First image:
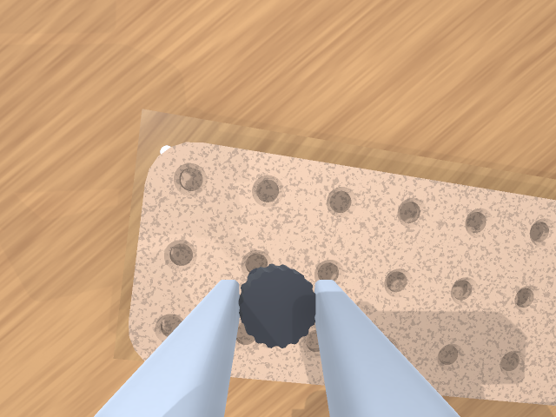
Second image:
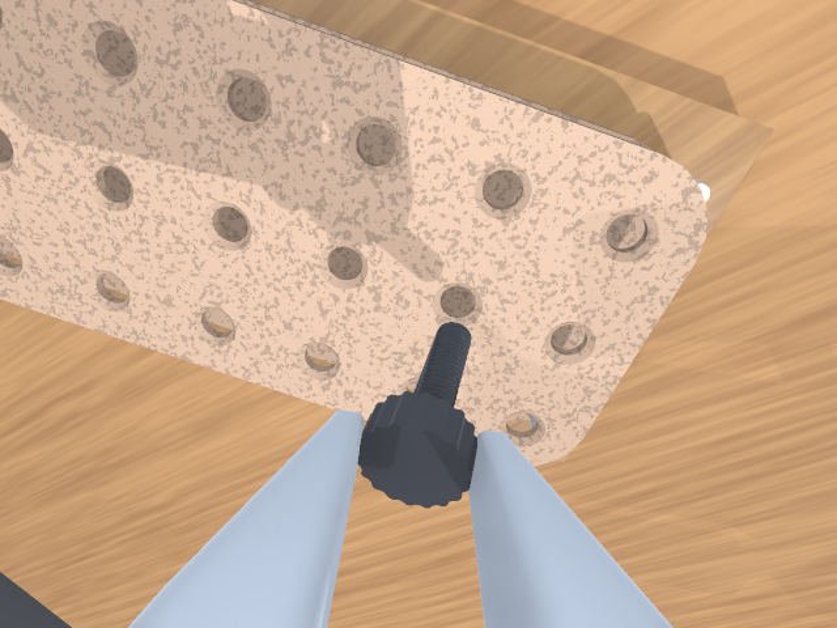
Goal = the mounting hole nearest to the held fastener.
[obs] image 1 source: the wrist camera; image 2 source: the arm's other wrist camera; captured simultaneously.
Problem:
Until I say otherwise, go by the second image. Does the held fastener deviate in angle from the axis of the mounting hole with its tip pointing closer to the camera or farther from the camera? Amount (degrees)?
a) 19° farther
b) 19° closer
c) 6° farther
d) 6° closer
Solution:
d
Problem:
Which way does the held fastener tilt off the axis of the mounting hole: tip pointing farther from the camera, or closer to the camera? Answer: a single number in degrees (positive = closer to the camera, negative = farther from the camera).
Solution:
6
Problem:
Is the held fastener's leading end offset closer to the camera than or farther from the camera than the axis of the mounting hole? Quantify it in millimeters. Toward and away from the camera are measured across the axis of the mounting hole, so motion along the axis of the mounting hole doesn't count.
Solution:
closer, 0.3 mm
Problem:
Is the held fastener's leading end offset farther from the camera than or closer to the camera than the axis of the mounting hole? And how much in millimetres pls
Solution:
closer, 0.3 mm
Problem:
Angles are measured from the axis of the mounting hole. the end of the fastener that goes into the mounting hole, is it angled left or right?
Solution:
right
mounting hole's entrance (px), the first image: (256, 265)
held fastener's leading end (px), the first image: (258, 278)
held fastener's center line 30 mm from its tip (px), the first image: (274, 300)
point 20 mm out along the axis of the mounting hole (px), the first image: (258, 281)
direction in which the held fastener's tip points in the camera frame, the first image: [-0.20, 0.01, 0.98]
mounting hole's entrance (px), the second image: (457, 305)
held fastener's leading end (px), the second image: (454, 336)
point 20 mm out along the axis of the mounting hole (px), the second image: (452, 346)
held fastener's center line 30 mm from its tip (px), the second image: (422, 435)
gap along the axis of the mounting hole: 16.2 mm
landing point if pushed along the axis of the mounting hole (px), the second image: (457, 304)
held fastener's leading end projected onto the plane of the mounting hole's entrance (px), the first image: (256, 266)
